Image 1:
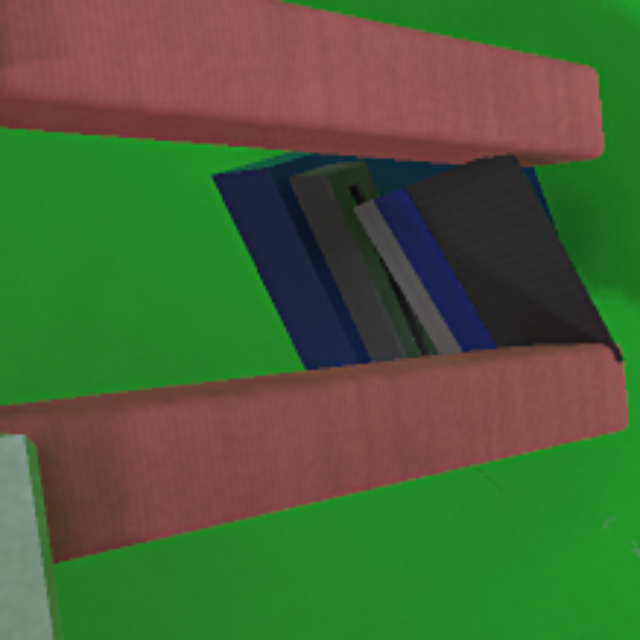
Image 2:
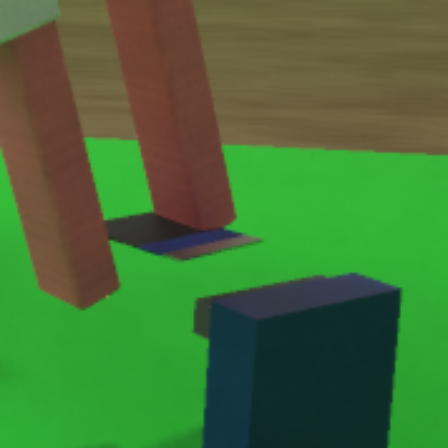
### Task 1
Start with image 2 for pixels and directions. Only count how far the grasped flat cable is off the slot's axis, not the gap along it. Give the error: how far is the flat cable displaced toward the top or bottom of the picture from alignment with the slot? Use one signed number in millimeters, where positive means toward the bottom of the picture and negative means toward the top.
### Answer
-6.9 mm
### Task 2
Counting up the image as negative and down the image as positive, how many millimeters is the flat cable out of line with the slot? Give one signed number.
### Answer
-6.9 mm
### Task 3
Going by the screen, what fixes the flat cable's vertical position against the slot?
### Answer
Bring it lower
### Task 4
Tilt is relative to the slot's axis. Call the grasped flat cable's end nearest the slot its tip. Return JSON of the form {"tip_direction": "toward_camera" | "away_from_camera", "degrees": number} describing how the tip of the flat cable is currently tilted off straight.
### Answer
{"tip_direction": "away_from_camera", "degrees": 9}
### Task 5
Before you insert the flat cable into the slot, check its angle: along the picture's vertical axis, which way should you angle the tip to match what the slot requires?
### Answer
Down
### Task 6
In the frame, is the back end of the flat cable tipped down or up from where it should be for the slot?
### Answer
down
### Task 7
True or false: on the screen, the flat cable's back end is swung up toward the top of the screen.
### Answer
False
